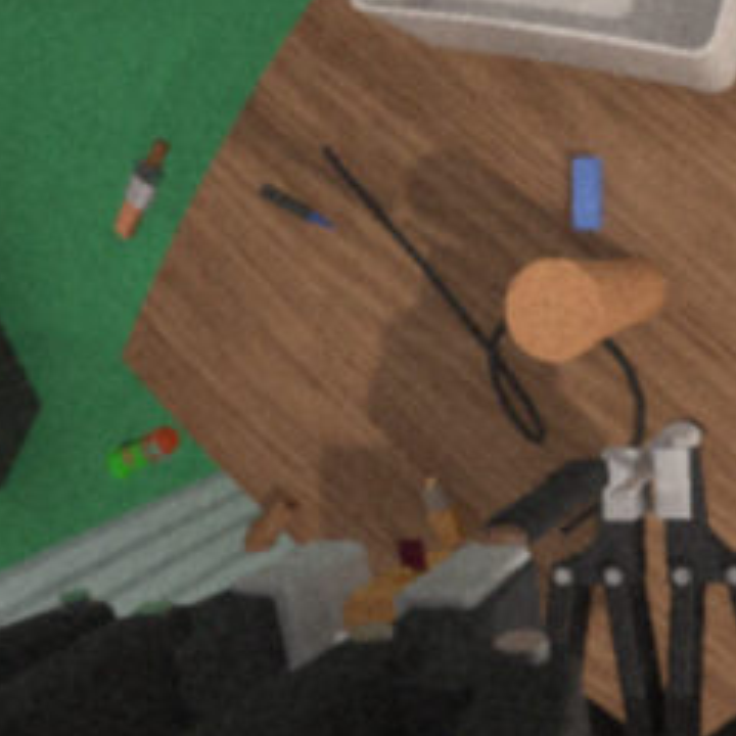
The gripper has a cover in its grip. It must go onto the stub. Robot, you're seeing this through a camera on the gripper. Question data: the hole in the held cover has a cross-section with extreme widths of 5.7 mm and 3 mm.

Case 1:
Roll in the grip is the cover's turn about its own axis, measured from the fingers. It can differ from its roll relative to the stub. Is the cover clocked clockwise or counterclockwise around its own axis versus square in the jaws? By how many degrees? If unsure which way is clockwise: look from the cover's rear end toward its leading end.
0 degrees
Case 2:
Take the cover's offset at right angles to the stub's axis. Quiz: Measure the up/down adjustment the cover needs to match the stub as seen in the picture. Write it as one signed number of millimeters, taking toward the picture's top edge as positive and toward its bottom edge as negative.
-5.9 mm
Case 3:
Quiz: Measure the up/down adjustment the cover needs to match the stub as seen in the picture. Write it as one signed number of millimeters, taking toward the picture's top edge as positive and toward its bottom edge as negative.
-5.9 mm
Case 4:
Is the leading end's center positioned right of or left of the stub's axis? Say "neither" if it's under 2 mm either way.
Left
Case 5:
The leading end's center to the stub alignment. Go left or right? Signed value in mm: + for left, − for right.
-6.7
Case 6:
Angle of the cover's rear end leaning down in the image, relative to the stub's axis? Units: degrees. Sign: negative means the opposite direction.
0
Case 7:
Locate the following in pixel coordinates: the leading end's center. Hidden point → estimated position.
(591, 471)
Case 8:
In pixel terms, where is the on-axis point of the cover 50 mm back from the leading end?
(519, 525)
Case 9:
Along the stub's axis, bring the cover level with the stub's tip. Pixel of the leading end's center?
(592, 470)
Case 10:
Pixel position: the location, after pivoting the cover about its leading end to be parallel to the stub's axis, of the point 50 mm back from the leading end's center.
(519, 524)
